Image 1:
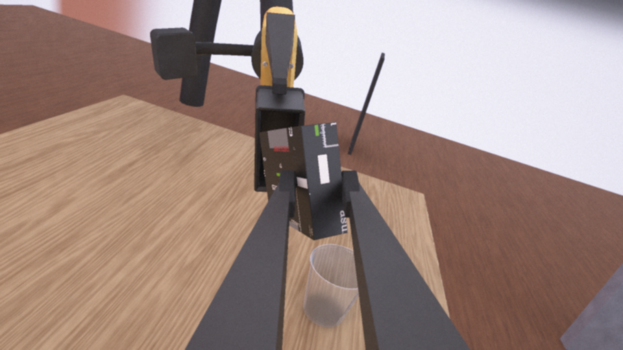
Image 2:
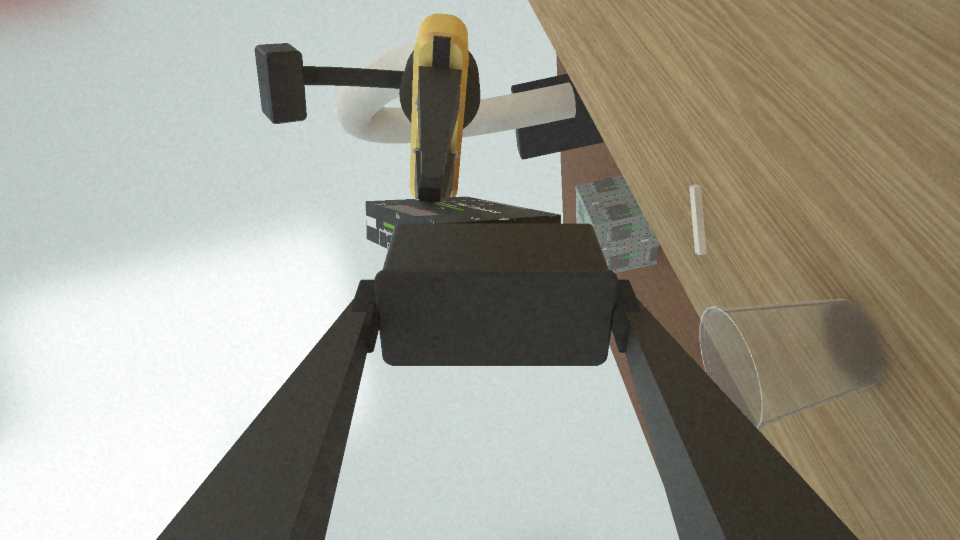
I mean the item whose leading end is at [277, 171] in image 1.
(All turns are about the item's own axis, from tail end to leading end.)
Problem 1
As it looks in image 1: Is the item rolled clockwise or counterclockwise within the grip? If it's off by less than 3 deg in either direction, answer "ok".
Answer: Counterclockwise

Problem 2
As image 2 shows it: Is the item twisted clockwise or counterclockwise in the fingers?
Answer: Clockwise

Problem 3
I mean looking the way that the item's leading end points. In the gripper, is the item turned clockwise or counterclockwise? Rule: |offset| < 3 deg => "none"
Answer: Counterclockwise
